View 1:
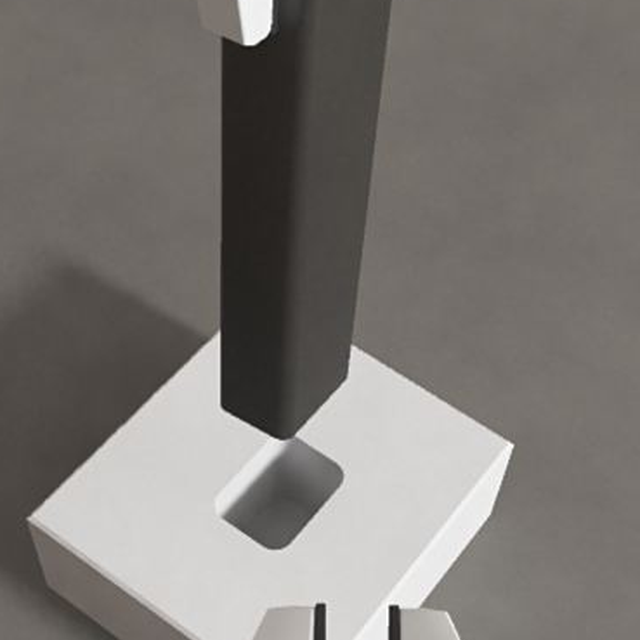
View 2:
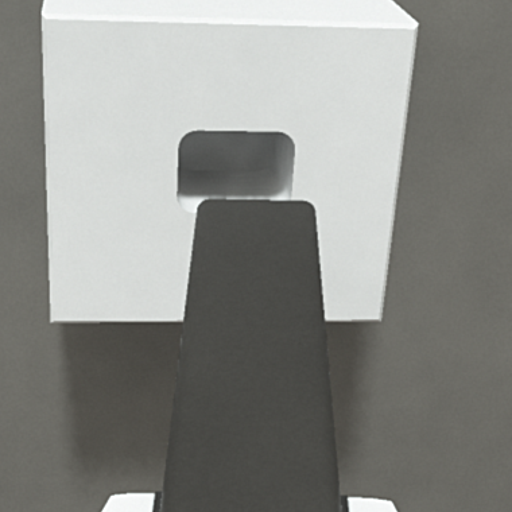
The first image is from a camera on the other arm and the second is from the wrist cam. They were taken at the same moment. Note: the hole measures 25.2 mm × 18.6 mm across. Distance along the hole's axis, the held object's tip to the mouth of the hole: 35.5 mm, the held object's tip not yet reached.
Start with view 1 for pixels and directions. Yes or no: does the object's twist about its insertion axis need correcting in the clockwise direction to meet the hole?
Yes
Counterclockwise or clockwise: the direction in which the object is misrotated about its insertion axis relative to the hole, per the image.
counterclockwise
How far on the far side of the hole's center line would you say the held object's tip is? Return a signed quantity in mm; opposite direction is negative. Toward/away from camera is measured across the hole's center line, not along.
0
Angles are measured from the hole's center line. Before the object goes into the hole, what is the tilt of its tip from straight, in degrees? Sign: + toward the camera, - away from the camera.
+8°
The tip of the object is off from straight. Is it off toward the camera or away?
toward
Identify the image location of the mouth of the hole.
(280,490)
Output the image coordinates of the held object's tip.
(284,391)
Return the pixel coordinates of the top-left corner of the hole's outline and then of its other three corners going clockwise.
(281,426), (351,472), (278,557), (206,507)
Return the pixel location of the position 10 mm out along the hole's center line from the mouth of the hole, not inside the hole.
(281,464)
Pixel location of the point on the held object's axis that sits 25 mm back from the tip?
(291,288)
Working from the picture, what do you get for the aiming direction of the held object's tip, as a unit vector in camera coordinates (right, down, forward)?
[-0.07, 0.65, 0.75]
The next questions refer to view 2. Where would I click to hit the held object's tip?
(255,235)
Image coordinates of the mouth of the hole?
(235,172)
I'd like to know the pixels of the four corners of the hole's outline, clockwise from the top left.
(178,129), (296,131), (290,213), (176,212)
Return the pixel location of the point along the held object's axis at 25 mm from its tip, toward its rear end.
(254,302)
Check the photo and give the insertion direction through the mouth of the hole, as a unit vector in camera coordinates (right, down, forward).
[-0.11, -0.47, 0.88]
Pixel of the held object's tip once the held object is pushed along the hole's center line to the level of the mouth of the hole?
(235,172)
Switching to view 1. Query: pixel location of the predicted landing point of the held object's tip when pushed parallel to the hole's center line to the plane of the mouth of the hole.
(280,489)
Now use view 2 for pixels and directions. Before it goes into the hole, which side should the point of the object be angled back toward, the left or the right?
It should be angled back toward the left.
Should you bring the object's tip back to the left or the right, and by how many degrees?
The left, 8°
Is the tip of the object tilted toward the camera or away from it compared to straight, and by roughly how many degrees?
Toward the camera, 2°
